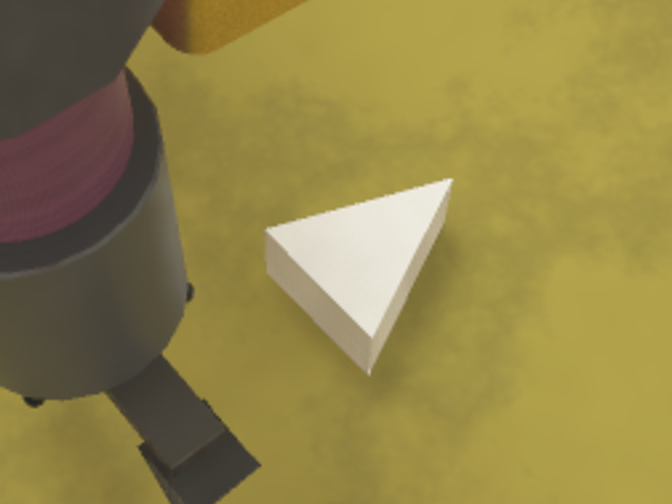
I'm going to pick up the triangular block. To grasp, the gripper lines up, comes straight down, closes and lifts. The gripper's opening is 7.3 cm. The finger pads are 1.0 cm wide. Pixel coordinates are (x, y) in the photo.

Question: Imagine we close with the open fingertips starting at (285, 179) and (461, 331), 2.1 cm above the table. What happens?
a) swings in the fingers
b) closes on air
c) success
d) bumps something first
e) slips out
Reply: c
